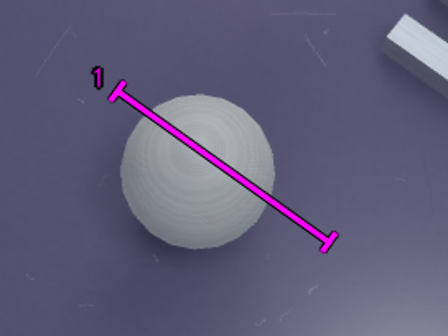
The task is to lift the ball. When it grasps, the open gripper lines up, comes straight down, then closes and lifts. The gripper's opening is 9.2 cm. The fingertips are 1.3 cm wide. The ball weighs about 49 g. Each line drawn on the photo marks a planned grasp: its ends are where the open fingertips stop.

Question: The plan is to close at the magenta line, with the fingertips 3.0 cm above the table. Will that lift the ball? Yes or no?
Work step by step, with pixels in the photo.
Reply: Open fingertips: [117, 91] and [329, 242]
Way in: clear.
The fingers overlap it by 2.4 cm from their tips.
Width at the pads: 5.2 cm
Once gripped, the pads press on it about 10° from head-on.
Weight: about 49 g
Center of mass: [197, 172], 0.6 cm horizontally from the middle of where it's gripped
The pads can hold that.
Answer: Yes
